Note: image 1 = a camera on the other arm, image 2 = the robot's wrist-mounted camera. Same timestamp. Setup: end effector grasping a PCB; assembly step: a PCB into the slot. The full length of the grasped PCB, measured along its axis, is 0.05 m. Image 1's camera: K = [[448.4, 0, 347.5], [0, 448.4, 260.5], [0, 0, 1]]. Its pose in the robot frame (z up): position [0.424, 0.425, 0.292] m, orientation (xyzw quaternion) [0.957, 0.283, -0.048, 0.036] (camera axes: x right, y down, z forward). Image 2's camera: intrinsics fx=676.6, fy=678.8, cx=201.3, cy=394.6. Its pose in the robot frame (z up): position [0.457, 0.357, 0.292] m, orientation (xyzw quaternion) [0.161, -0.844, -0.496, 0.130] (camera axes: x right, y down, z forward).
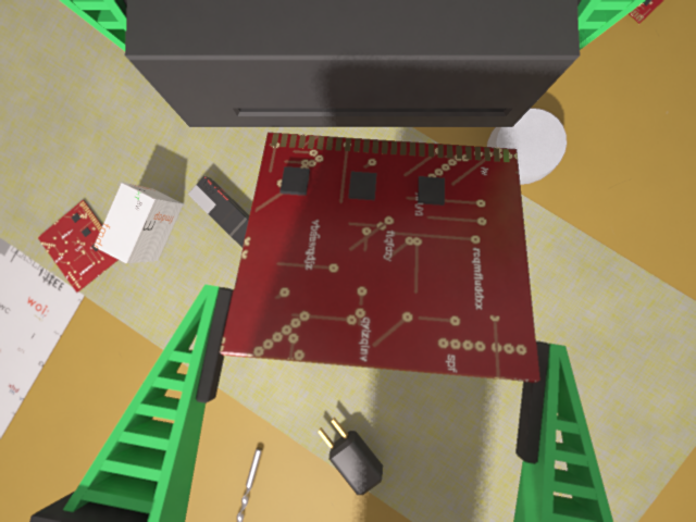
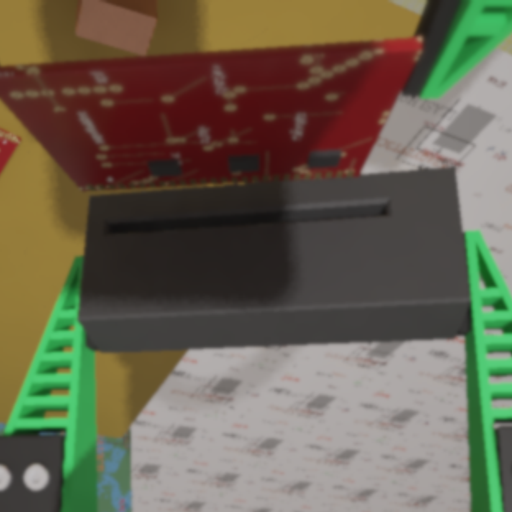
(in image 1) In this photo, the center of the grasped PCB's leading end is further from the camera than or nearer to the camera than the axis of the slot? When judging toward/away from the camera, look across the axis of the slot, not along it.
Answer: Further

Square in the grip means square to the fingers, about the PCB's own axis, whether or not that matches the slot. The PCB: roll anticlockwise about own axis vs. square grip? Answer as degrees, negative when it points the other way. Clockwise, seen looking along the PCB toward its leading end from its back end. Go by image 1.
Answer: 1.4

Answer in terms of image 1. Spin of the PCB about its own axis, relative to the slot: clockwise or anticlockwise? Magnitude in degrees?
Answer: 0.9° anticlockwise

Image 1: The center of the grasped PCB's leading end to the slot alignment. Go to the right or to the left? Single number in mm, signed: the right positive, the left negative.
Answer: -3.9

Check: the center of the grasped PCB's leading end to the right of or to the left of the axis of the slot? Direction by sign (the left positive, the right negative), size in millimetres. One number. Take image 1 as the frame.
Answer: -3.9

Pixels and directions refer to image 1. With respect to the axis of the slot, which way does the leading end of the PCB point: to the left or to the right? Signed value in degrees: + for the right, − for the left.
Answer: 3.4

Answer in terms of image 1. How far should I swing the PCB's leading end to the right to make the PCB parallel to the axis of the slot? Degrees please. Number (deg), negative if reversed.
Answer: -3.4

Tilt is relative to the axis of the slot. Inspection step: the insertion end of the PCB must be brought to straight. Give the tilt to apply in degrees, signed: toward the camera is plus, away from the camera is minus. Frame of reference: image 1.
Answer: 21.0°
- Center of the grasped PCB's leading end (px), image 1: [390, 142]
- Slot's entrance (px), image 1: [372, 112]
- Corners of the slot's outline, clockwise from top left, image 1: [236, 109], [508, 109], [503, 115], [239, 115]
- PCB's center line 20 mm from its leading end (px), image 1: [386, 219]
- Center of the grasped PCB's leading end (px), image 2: [218, 180]
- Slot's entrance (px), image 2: [242, 217]
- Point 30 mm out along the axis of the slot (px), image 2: [221, 105]
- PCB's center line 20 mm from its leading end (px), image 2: [211, 144]
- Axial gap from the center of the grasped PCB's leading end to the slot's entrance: 4.2 mm
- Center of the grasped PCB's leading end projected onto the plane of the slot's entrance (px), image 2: [221, 193]
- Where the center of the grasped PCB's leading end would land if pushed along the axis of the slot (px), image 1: [390, 123]
